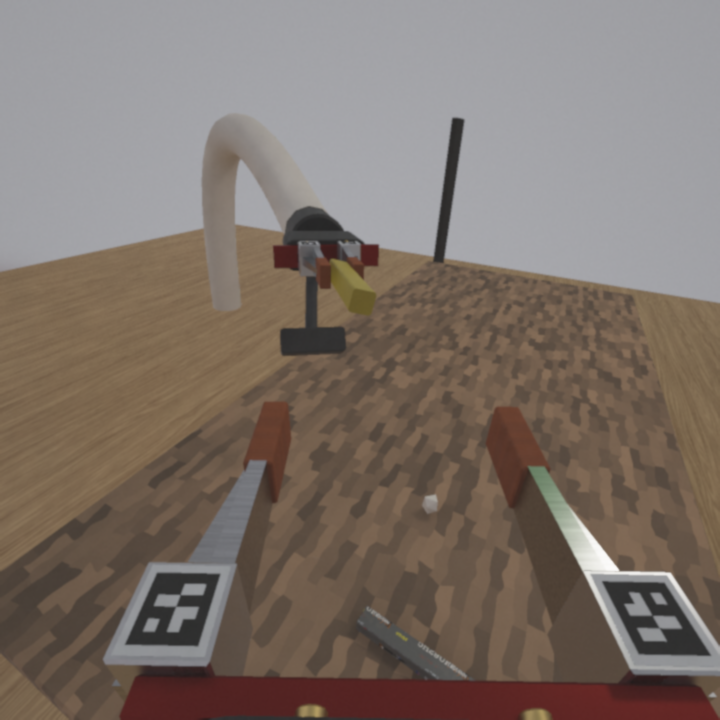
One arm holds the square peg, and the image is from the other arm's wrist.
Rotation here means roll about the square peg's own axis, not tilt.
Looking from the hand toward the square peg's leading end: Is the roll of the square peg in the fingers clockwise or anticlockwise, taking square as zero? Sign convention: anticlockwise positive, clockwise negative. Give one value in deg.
14.0

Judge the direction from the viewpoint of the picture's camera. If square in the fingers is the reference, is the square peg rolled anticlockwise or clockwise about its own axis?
Clockwise

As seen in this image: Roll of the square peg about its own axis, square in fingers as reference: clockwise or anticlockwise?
Clockwise

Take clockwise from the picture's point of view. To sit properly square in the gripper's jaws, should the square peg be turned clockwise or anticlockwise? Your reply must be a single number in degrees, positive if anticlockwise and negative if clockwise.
14.0
